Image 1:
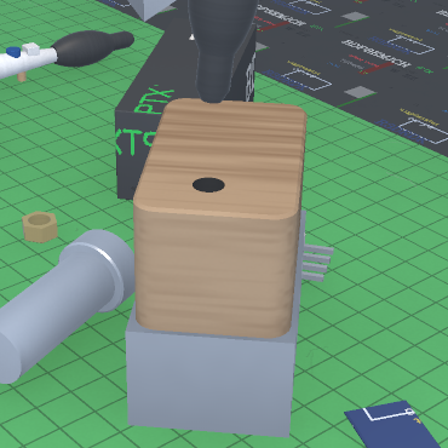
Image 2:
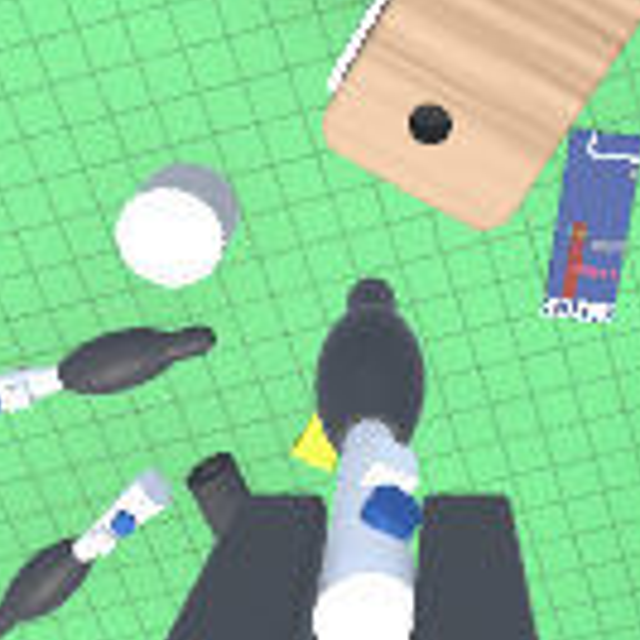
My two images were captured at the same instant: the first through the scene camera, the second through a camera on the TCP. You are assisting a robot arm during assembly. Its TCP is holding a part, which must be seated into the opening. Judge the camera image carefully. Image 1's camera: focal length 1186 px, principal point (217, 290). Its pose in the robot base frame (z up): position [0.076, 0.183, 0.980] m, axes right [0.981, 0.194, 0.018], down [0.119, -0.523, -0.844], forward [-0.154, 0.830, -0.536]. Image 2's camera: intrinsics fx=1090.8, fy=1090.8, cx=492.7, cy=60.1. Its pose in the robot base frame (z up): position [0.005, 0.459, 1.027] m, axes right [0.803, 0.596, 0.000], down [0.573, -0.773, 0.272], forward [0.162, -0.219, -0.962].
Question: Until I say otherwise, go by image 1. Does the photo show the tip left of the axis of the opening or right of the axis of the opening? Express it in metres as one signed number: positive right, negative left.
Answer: 0.0003
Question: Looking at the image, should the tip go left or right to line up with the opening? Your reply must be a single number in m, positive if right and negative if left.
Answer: -0.0003
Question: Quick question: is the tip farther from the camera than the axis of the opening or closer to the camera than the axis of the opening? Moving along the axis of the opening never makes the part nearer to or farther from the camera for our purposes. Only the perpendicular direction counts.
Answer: closer
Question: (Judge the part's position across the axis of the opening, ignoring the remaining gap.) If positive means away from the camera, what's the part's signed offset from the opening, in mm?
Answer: -16.7 mm
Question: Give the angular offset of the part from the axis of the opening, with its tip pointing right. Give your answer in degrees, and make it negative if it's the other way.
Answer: -5
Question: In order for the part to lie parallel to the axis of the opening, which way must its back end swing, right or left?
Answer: left
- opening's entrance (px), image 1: (208, 184)
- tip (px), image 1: (211, 99)
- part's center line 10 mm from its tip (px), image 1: (217, 49)
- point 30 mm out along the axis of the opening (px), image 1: (210, 52)
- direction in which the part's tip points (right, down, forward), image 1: [-0.11, 0.86, 0.50]
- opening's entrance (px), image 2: (430, 124)
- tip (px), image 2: (371, 290)
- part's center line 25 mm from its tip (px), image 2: (370, 392)
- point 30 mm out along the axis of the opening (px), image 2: (417, 198)
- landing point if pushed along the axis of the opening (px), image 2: (389, 212)
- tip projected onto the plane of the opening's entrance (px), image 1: (209, 222)
